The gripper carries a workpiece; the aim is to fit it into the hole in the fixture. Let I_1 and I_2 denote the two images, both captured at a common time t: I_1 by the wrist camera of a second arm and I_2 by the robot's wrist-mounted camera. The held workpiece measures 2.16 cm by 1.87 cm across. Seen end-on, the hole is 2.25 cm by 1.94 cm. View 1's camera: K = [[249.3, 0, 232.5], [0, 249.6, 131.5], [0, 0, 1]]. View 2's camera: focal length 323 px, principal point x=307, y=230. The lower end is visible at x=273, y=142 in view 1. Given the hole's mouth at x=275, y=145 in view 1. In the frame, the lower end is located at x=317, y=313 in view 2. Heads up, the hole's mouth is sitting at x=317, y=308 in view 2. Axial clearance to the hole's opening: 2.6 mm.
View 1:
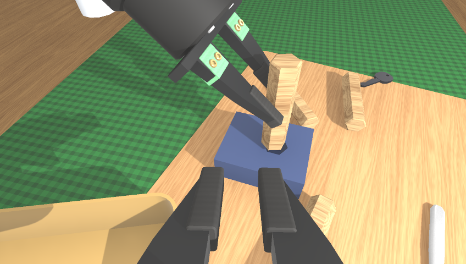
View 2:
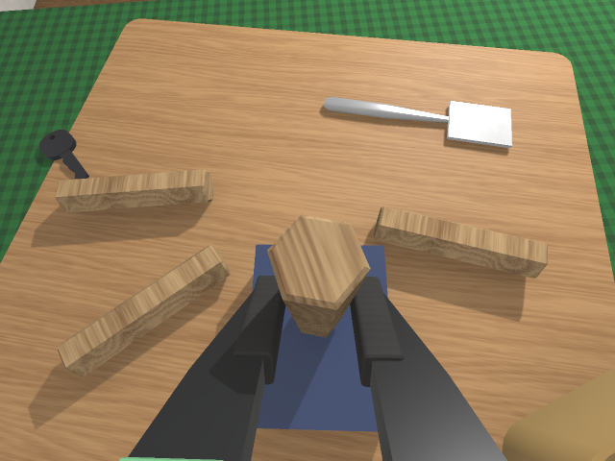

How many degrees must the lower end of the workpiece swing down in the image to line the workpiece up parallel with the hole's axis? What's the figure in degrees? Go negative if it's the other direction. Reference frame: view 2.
0.0
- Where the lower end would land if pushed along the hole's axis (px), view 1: x=272, y=144
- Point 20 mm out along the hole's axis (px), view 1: x=278, y=130
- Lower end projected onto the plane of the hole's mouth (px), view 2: x=317, y=314
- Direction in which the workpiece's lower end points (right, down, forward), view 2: [0.03, 0.37, 0.93]
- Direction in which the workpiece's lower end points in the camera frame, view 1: [0.02, 0.66, 0.75]
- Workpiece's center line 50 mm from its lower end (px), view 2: x=317, y=291
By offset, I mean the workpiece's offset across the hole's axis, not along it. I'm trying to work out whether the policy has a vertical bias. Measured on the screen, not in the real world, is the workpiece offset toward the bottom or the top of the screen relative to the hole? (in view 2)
Bottom
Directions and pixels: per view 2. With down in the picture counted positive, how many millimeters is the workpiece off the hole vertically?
2.6 mm
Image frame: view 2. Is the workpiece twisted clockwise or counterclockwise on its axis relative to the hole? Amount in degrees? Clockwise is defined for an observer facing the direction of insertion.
Counterclockwise, 20.1 deg
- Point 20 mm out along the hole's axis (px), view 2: x=317, y=301
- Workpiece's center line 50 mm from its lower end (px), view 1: x=279, y=101
